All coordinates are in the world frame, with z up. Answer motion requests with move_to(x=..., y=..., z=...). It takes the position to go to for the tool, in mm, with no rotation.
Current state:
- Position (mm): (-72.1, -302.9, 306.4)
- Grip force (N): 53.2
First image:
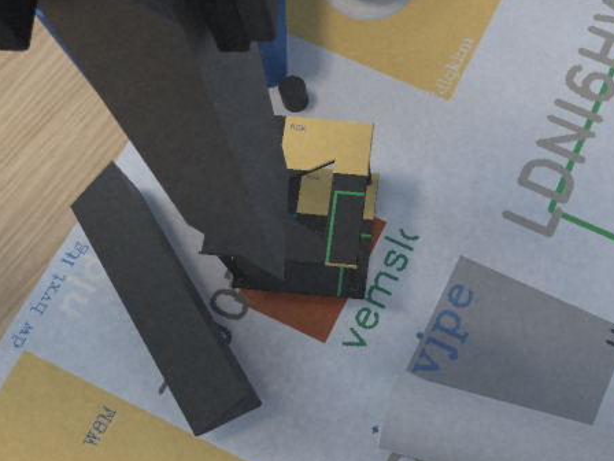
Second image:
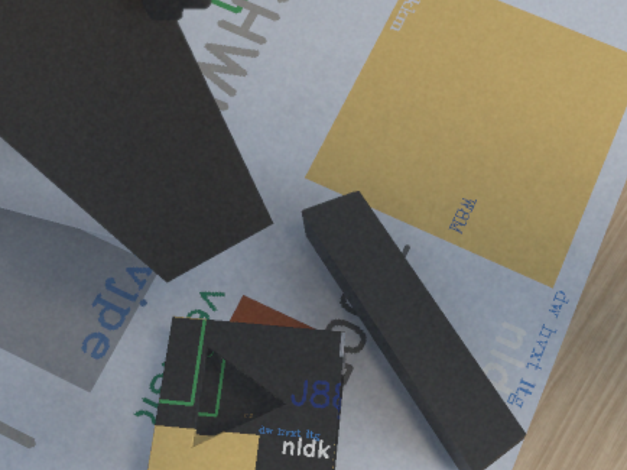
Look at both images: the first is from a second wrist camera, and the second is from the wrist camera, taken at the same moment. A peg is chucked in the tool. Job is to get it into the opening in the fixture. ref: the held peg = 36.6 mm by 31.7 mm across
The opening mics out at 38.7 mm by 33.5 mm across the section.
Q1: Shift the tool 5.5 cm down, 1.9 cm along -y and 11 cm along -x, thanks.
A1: move_to(x=-182.1, y=-321.9, z=251.4)
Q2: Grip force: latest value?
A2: 53.2 N
